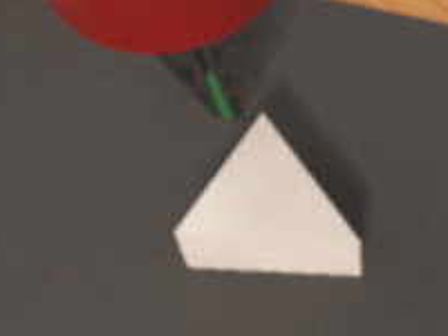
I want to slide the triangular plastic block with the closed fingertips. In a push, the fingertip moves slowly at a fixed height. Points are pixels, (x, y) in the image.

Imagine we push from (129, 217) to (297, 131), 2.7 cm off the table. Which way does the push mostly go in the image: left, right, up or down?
right

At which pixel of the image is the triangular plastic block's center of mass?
(269, 211)

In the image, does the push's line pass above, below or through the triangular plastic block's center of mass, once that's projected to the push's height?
Above it

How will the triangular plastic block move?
It slides, and turns clockwise by about 25° (seen from above).
